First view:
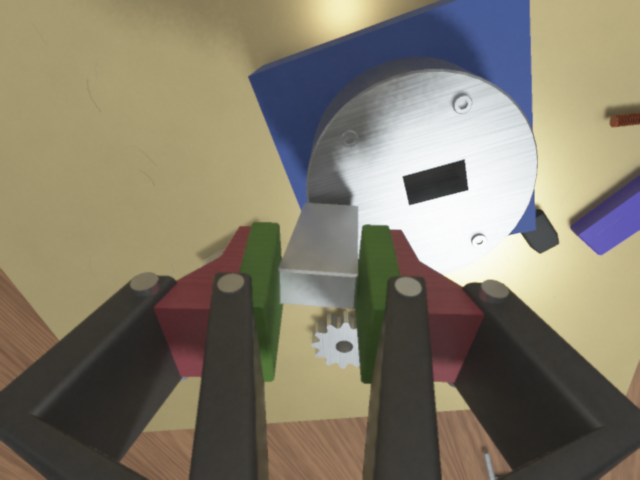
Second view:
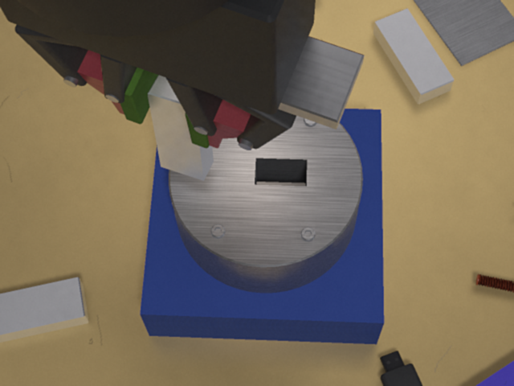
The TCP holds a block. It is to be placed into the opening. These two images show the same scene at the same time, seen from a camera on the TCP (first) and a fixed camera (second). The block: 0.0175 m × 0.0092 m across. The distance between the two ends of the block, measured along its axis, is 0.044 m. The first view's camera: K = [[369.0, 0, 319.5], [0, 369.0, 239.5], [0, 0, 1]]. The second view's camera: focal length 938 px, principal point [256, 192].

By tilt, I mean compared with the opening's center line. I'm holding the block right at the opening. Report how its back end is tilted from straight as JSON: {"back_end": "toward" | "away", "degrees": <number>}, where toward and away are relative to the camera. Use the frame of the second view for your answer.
{"back_end": "away", "degrees": 8}
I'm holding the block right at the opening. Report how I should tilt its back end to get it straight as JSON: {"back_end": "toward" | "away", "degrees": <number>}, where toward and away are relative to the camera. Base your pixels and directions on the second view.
{"back_end": "toward", "degrees": 8}
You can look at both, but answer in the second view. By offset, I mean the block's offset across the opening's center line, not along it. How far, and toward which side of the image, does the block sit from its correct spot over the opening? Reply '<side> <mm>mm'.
left 34.7mm
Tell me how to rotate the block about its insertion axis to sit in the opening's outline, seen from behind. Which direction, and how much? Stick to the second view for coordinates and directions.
Counterclockwise, 19 degrees
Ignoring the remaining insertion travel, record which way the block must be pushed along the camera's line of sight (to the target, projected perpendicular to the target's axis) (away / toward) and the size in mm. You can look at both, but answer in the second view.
Toward, 4.6 mm
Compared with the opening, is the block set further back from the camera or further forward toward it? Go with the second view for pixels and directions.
Further back
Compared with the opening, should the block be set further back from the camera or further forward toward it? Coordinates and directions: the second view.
Further forward
